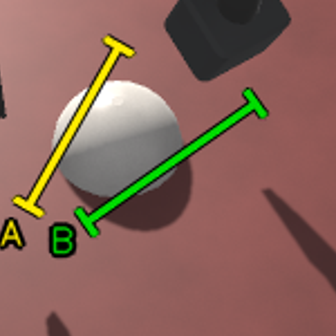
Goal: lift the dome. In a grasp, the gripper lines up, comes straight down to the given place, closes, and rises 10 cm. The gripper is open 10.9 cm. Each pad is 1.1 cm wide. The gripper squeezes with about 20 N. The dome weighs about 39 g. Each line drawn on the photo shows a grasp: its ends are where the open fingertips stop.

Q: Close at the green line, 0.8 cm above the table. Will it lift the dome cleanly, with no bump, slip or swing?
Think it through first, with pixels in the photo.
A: Open fingertips: (86, 222) and (255, 103)
Way in: clear.
The fingers overlap it by 1.2 cm from their tips.
They only catch its edge, so the first finger pushes it aside.
Answer: No
